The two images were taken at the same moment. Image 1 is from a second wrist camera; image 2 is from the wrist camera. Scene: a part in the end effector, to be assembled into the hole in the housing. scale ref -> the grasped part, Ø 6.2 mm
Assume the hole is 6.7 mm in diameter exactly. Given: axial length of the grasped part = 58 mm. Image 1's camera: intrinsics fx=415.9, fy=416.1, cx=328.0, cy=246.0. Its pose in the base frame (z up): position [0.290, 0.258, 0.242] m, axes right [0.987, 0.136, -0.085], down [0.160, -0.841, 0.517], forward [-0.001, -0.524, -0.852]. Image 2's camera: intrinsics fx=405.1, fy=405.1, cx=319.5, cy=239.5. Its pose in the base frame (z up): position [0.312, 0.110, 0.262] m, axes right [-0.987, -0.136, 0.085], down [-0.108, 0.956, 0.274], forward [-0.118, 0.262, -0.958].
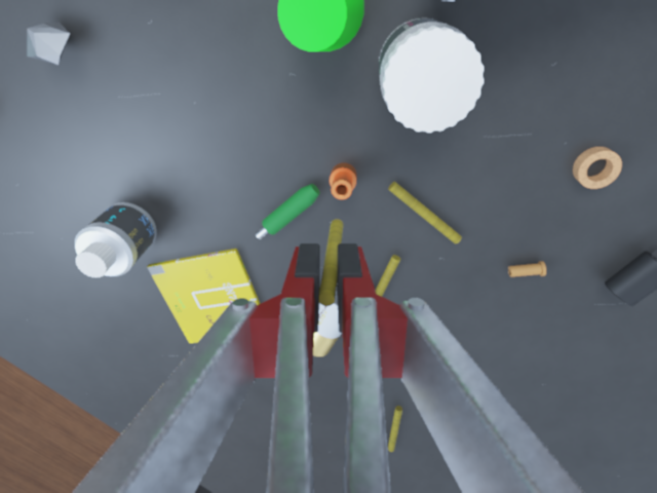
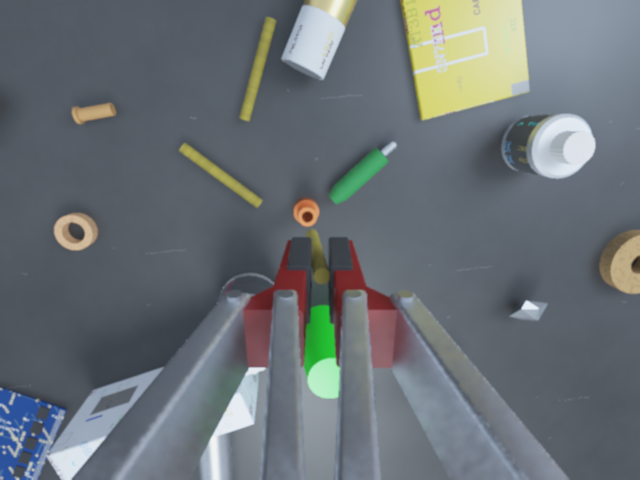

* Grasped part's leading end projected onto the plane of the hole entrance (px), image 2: [307, 217]
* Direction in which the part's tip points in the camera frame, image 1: [0.08, -0.52, 0.85]
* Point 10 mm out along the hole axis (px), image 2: [308, 220]
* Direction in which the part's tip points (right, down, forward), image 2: [-0.08, -0.27, 0.96]
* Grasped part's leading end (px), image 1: [337, 224]
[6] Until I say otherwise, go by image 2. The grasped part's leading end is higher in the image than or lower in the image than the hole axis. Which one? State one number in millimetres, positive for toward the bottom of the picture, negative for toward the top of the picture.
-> 0.0
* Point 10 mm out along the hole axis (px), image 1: [340, 197]
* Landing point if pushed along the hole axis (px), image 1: [341, 190]
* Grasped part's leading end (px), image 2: [311, 235]
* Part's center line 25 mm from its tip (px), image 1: [333, 252]
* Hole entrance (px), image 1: [341, 190]
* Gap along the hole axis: 41.4 mm
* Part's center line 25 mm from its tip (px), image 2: [315, 249]
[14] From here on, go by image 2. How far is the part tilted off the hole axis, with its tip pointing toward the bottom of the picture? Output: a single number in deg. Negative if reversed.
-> 0
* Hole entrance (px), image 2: [307, 217]
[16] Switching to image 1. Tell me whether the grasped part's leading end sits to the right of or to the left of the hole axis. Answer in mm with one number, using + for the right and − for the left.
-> 0.2
